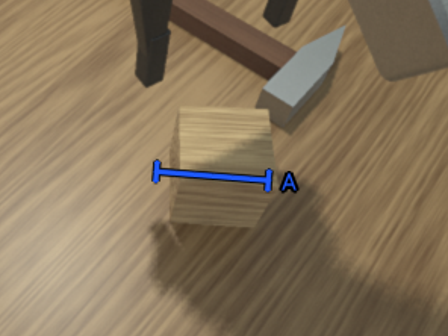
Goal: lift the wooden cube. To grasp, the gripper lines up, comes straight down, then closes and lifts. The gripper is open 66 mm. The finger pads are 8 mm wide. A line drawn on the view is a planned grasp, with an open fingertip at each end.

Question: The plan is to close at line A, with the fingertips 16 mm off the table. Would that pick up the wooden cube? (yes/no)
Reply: yes
